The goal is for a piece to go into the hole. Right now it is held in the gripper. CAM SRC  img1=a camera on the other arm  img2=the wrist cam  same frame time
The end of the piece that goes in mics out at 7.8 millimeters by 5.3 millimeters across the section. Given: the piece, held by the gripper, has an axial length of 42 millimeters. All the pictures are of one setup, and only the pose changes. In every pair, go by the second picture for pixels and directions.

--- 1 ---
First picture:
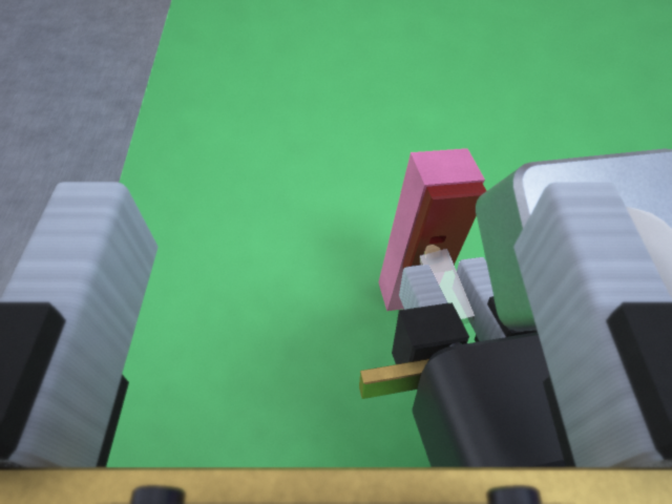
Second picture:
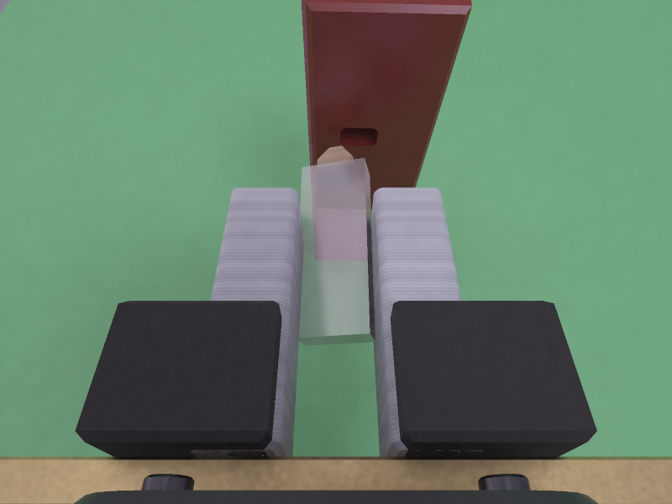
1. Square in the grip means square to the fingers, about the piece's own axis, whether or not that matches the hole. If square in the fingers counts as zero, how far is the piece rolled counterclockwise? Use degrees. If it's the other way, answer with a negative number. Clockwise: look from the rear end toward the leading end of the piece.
+14
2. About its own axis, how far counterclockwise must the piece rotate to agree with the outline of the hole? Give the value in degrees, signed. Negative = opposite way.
-15
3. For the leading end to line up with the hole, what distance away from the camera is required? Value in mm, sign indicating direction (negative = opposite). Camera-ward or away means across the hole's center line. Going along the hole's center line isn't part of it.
-0.6
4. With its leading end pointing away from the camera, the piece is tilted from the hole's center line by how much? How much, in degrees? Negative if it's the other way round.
-2
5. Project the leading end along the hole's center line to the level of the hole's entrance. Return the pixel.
[336, 139]

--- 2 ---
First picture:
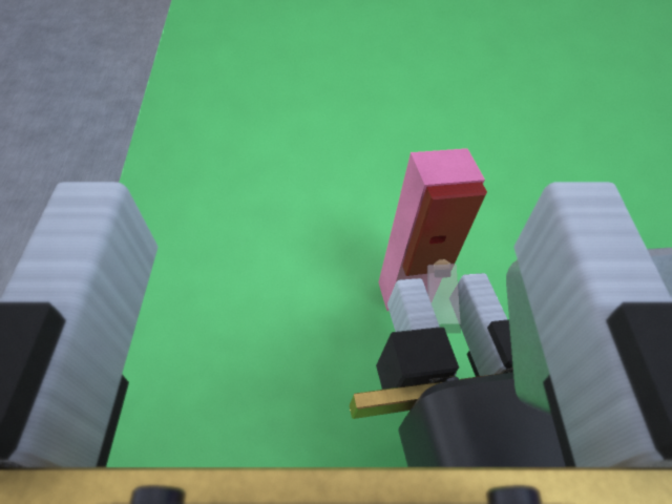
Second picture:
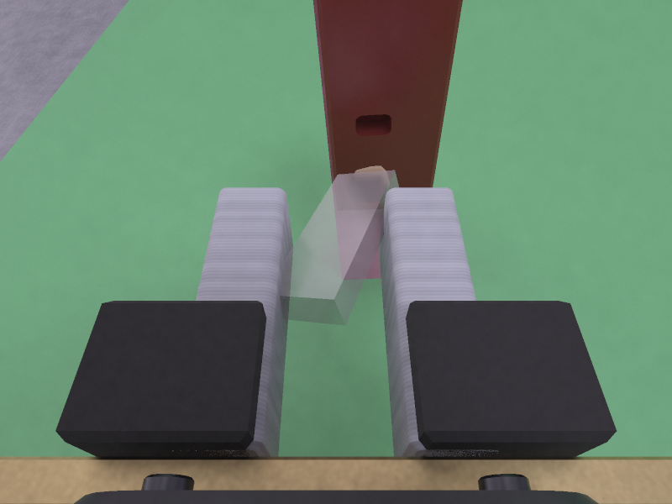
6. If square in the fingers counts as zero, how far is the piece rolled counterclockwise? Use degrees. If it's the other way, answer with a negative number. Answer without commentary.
+19
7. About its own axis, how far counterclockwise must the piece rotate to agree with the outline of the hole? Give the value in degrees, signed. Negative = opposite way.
-16
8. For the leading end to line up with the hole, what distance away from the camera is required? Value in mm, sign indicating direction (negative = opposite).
-5.0
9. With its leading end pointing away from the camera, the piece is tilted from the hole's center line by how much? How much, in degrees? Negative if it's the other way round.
+11
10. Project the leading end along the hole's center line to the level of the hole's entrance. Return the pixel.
[374, 142]

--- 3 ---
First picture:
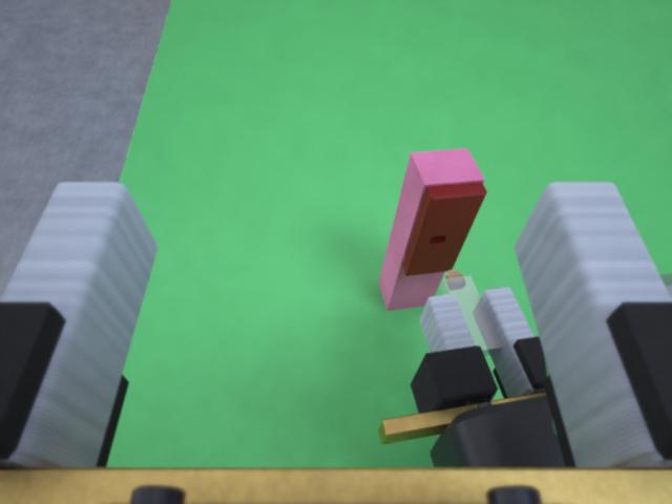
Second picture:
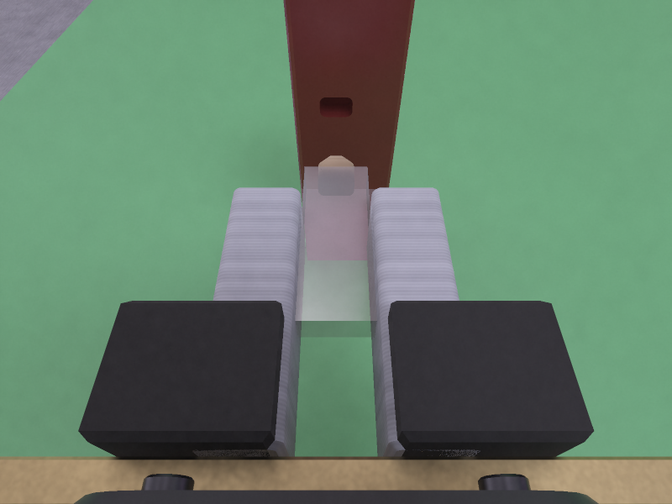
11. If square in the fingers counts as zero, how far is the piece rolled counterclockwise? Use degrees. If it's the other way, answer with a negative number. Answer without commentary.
0
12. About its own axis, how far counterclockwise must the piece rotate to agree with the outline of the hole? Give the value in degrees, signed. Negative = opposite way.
0
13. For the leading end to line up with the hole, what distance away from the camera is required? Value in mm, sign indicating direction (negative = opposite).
0.0
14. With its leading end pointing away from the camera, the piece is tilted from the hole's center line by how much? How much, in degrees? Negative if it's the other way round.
0
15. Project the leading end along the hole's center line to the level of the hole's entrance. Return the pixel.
[336, 107]

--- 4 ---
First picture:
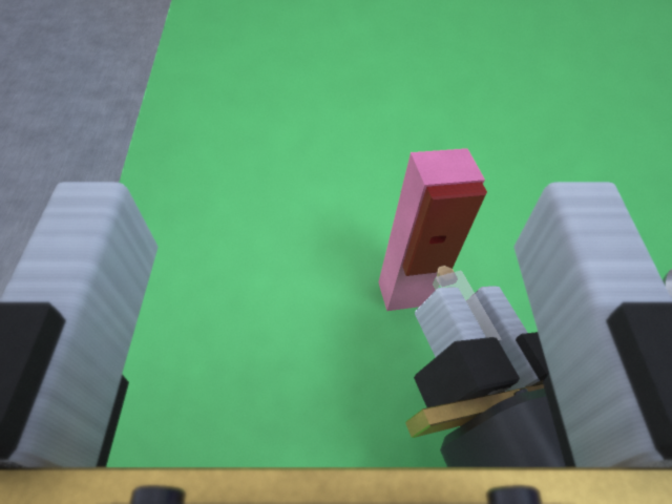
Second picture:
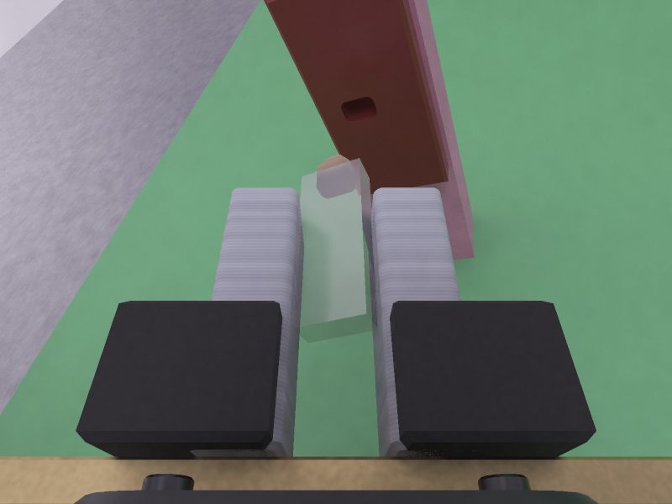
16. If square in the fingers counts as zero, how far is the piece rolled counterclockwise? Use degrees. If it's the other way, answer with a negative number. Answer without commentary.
+23
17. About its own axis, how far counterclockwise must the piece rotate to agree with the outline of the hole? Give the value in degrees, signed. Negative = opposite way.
-2
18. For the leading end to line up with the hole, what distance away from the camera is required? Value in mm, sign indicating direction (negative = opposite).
-2.0
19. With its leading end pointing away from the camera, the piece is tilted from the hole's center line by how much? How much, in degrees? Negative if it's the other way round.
+2
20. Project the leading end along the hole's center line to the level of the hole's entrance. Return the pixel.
[345, 113]
